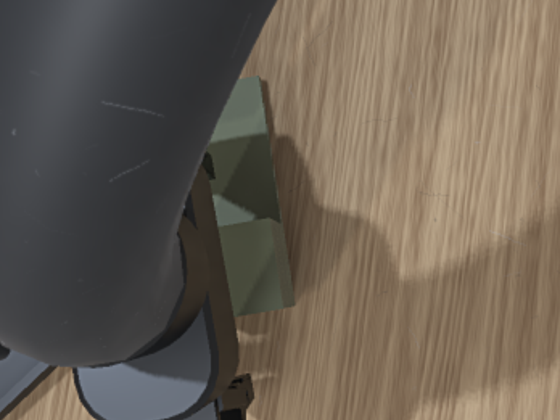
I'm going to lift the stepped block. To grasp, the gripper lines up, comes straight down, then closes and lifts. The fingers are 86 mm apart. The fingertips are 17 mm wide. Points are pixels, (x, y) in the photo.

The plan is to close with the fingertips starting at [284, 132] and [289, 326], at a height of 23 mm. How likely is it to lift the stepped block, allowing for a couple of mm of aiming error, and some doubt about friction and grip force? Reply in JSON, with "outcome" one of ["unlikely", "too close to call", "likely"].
{"outcome": "too close to call"}
